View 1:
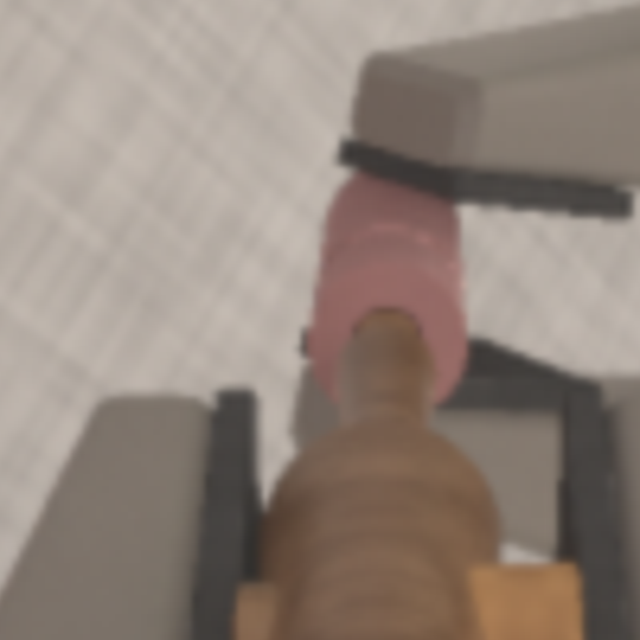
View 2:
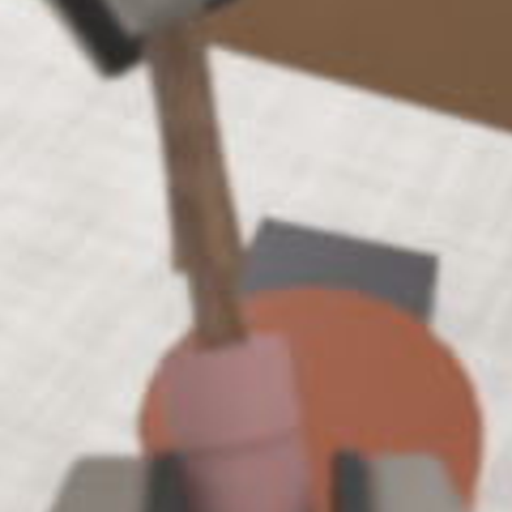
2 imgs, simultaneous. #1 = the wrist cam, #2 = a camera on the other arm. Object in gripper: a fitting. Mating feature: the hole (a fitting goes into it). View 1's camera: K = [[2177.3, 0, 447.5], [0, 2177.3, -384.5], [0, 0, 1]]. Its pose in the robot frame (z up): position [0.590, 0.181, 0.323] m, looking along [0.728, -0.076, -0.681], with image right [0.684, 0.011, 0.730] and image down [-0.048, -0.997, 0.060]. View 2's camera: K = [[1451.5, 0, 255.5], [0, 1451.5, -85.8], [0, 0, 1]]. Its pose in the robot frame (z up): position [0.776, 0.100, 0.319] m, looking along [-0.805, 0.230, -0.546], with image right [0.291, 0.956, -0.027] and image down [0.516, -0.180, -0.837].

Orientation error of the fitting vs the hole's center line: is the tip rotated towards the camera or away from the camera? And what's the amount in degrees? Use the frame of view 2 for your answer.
0°
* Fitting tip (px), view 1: [387, 340]
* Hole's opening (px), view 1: [387, 342]
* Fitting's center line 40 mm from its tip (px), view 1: [379, 612]
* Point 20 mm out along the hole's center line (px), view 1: [382, 457]
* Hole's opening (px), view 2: [220, 346]
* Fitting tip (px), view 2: [222, 343]
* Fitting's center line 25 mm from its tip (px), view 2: [177, 55]
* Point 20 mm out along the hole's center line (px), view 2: [184, 113]
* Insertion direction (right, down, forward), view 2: [0.17, 0.96, -0.22]
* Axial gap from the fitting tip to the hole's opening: 0.0 cm
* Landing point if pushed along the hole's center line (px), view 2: [222, 345]
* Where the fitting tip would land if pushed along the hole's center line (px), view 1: [387, 339]
